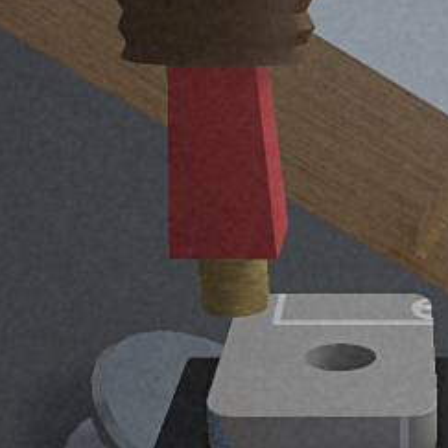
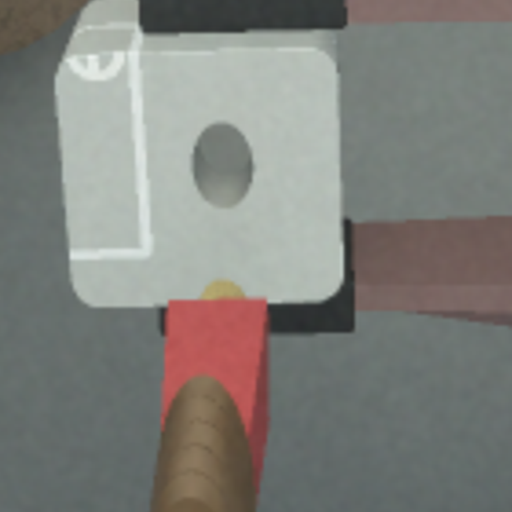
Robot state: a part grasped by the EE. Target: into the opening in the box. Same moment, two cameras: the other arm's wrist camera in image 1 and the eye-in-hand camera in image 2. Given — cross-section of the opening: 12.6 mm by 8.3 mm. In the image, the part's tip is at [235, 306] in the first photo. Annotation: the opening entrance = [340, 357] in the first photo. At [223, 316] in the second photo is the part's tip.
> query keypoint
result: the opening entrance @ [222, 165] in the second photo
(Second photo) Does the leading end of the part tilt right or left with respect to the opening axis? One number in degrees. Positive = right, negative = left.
0
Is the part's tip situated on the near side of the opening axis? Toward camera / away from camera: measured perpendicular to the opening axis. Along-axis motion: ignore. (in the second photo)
no
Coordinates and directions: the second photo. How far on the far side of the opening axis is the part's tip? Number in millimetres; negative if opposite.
+17.4
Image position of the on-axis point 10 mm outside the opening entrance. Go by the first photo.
[338, 306]
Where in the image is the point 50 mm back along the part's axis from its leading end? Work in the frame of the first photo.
[215, 19]
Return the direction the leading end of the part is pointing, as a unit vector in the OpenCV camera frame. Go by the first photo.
[0.00, 0.94, 0.34]
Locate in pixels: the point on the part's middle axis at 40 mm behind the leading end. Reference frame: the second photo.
[207, 477]
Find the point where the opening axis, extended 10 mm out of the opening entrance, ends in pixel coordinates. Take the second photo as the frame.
[219, 194]
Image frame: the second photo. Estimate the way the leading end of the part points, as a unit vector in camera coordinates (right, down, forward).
[0.01, -0.32, 0.95]
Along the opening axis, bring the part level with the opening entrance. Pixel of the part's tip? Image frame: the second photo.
[226, 284]
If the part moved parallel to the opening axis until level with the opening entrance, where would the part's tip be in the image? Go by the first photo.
[238, 356]
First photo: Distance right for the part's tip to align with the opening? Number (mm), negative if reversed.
+17.4
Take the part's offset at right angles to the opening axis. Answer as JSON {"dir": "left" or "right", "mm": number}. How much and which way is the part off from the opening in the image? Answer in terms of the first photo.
{"dir": "left", "mm": 17.4}
